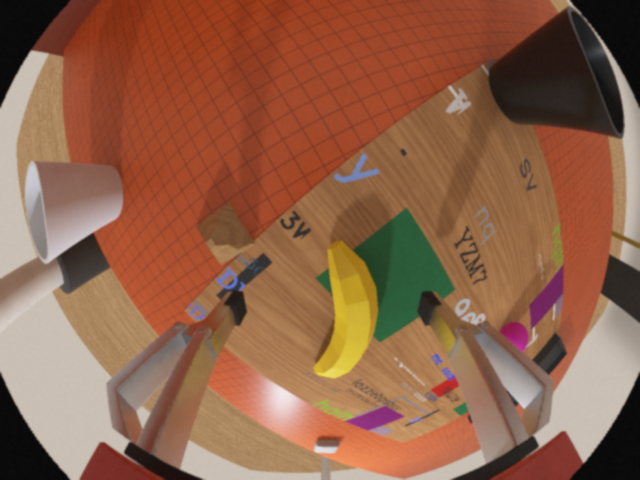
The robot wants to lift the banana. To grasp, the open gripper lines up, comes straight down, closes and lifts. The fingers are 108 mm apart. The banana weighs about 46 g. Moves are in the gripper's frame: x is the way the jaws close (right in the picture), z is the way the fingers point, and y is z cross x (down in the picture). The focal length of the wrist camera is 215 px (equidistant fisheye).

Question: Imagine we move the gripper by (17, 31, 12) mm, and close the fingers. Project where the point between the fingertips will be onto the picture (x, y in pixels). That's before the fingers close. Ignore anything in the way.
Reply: (355, 329)

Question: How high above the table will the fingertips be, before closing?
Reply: 9 mm

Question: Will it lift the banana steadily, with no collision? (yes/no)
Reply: yes
